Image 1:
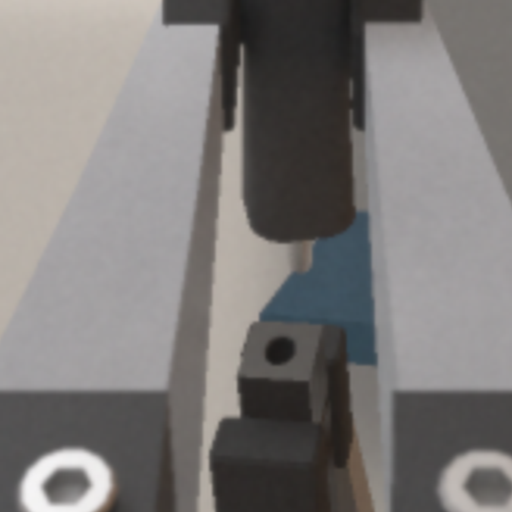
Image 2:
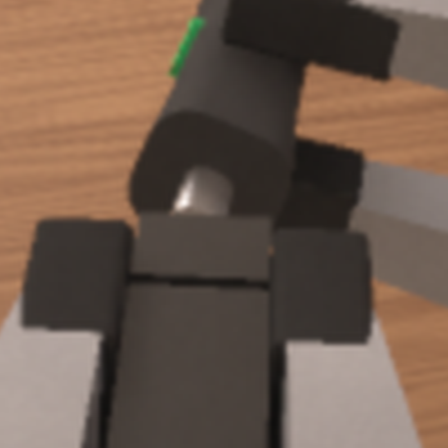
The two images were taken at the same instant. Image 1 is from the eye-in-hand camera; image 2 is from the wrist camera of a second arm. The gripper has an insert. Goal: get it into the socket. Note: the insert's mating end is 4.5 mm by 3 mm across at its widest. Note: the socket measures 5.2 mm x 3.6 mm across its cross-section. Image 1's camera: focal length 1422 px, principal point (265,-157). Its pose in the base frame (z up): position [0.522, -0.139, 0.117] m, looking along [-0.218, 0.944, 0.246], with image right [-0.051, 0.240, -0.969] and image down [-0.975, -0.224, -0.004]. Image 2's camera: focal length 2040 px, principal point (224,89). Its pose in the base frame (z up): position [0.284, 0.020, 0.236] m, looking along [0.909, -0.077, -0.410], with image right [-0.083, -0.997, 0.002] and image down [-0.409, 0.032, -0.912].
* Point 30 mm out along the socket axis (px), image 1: (259,131)
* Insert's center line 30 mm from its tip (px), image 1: (294,44)
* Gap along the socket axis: 12.2 mm
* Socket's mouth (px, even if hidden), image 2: (202,263)
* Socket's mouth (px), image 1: (280,349)
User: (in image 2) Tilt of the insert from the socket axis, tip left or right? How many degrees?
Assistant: Left, 5°
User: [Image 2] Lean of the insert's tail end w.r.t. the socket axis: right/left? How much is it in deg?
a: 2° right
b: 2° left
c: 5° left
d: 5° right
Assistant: d
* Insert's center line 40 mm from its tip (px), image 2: (244,68)
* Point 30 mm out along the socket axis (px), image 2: (214,103)
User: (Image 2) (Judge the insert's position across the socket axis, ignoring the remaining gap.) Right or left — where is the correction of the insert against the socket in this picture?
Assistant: Right
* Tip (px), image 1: (298,260)
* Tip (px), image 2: (197,223)
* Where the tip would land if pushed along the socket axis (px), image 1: (306,347)
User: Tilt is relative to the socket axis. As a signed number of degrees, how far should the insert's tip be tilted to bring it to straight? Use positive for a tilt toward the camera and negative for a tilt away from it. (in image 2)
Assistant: -4°
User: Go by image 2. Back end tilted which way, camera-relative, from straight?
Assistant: Away from the camera.
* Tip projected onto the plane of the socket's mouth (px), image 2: (191,296)
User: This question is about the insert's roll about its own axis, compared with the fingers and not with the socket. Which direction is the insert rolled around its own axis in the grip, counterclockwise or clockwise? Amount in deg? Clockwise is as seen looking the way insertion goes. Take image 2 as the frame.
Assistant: Counterclockwise, 11°
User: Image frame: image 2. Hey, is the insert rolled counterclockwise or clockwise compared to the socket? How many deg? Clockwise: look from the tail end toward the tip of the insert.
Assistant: Counterclockwise, 20°
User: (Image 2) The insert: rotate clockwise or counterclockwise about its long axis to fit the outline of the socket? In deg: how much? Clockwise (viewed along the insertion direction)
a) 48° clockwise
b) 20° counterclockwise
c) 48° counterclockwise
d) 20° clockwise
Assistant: d
